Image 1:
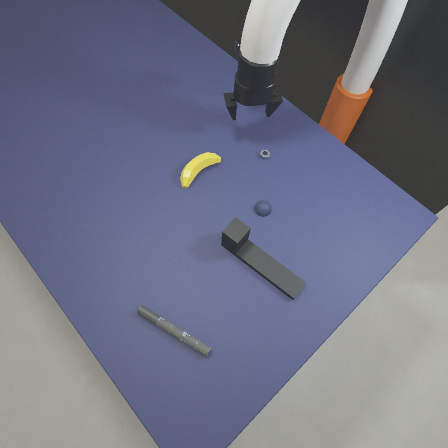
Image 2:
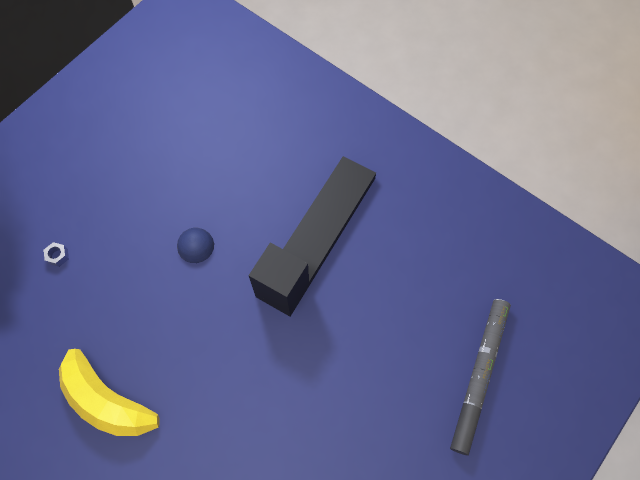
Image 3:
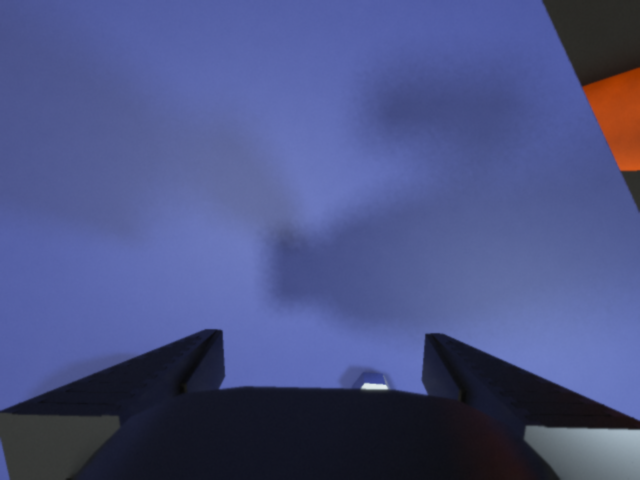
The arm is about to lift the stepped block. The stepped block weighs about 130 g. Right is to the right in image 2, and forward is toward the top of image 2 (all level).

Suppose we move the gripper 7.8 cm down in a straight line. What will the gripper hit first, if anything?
The table
